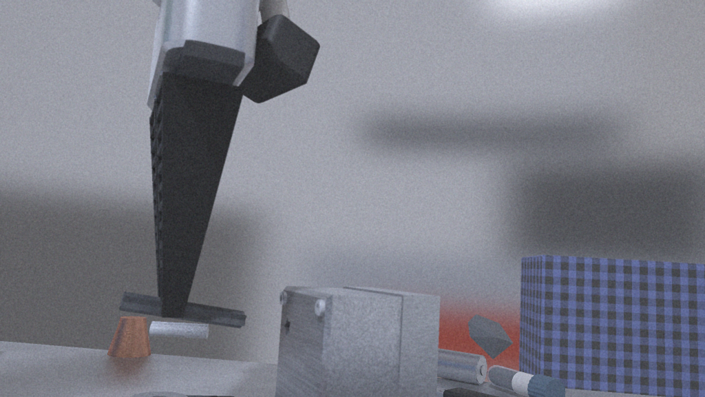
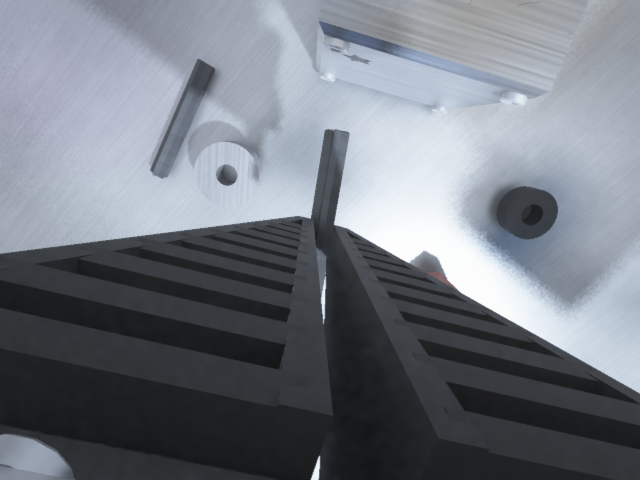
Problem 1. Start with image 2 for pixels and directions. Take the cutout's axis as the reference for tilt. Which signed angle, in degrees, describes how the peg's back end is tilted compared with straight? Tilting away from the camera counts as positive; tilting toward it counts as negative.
-8°
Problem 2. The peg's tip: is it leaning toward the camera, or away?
away
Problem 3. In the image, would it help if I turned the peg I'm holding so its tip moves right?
Yes
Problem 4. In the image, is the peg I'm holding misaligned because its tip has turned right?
No
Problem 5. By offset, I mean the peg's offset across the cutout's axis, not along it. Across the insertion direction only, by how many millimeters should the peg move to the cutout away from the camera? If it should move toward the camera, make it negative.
+2.7 mm
